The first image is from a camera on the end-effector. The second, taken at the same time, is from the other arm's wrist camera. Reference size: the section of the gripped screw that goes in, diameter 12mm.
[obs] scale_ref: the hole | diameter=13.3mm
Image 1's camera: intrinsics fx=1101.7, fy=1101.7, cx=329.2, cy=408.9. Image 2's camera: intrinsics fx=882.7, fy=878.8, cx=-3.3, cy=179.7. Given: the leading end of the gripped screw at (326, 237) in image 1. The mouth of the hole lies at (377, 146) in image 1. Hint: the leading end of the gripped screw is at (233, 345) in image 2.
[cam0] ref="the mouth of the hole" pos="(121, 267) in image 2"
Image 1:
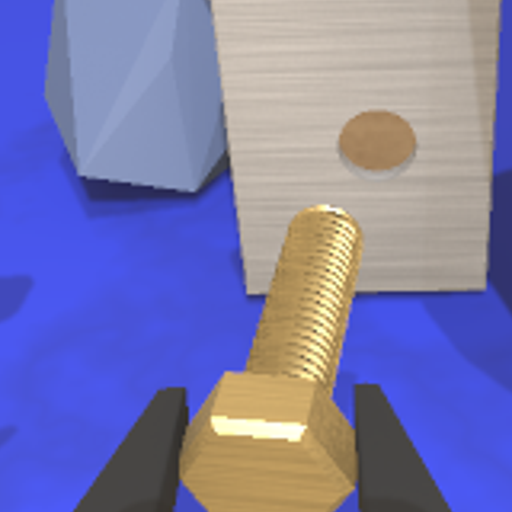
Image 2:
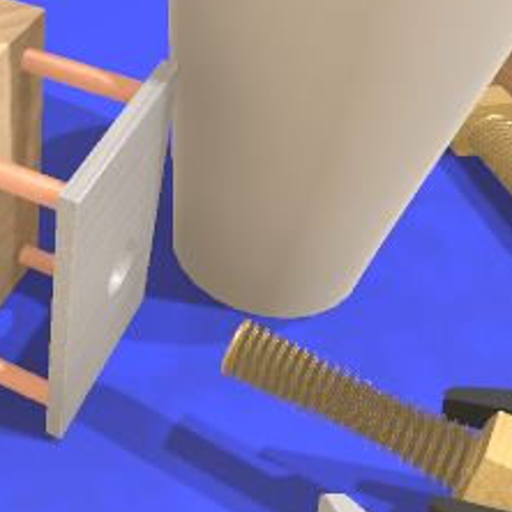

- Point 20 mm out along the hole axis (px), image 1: (376, 210)
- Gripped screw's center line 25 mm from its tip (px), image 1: (299, 340)
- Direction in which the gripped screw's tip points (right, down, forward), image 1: [0.14, -0.66, 0.73]
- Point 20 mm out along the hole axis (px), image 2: (213, 304)
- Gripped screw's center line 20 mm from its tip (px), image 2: (336, 396)
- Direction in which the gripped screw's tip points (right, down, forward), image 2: [-0.81, -0.39, 0.44]
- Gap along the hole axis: 27 mm
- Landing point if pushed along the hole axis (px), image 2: (106, 293)
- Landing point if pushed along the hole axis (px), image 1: (332, 150)
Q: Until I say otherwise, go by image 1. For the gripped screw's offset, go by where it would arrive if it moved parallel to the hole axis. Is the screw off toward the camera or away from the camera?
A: away from the camera
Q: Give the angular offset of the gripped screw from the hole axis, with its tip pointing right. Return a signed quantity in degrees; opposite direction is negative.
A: 6
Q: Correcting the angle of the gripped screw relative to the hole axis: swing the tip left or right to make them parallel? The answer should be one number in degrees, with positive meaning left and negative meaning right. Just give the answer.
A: 6
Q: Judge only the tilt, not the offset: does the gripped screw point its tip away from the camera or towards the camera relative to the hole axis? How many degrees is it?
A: 0°
